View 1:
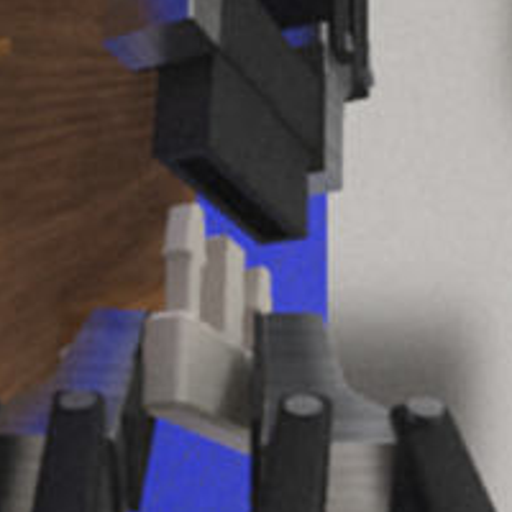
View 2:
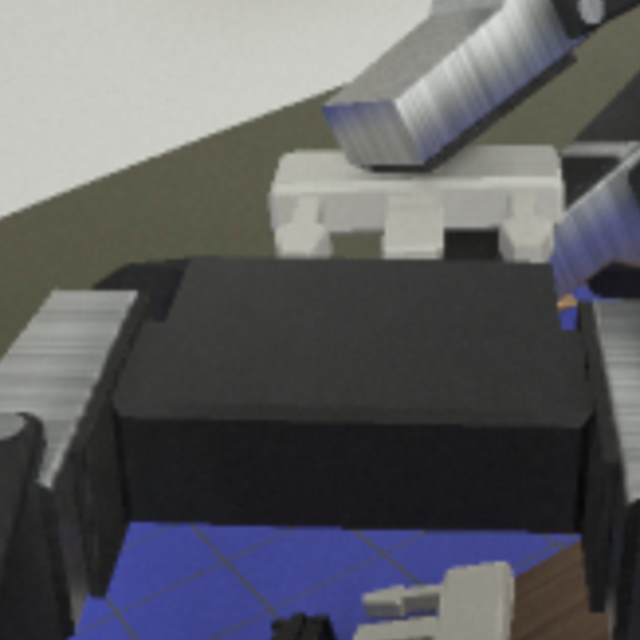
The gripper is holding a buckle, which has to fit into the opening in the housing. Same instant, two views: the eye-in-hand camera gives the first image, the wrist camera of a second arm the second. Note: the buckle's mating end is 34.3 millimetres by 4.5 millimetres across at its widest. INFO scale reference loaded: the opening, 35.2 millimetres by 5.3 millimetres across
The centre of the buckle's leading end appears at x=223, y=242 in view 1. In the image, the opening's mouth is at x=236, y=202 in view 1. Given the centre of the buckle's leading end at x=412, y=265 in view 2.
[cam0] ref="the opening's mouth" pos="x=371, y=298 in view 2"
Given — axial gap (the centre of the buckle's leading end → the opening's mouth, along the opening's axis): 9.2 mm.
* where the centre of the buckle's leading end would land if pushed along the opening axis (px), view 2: x=409, y=299
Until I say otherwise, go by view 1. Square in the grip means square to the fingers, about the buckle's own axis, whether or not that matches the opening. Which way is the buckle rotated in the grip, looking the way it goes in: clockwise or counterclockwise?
counterclockwise
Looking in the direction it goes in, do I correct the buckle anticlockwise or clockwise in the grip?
clockwise
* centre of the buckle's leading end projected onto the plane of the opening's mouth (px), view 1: x=225, y=191
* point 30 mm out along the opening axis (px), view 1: x=231, y=373
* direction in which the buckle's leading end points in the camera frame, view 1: [0.01, -0.96, 0.29]
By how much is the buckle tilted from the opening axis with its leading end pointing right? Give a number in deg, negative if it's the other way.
0
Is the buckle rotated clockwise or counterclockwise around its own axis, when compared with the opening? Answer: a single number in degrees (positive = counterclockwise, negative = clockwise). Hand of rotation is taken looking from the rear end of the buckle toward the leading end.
-3
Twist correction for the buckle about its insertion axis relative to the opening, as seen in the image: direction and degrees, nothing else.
counterclockwise 3°
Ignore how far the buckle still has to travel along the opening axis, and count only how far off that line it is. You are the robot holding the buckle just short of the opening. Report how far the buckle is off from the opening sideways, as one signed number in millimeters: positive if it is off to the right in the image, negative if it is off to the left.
-2 mm
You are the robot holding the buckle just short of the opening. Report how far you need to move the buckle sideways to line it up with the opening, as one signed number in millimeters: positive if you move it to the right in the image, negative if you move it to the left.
+2 mm
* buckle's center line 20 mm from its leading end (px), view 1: x=219, y=361
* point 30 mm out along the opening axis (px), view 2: x=384, y=199
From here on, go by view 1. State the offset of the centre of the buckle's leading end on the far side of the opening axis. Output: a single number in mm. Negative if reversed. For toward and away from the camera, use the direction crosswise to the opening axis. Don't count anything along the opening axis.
-4
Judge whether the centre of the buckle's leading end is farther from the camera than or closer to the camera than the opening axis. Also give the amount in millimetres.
4 mm closer
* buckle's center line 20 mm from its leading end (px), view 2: x=416, y=202
